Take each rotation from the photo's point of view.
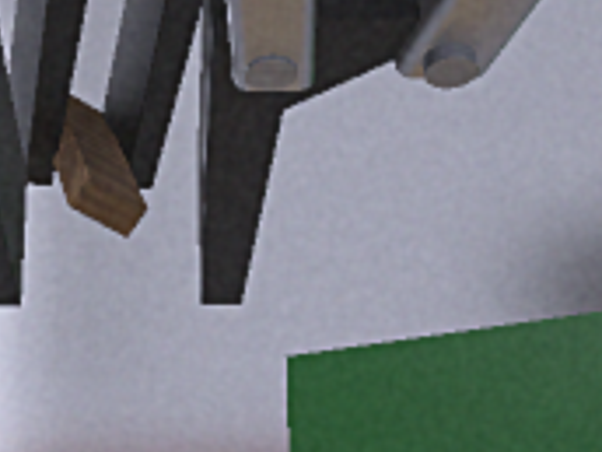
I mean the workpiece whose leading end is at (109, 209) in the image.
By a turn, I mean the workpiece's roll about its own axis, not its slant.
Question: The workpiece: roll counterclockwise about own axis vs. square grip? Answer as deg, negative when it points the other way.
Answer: -24.1
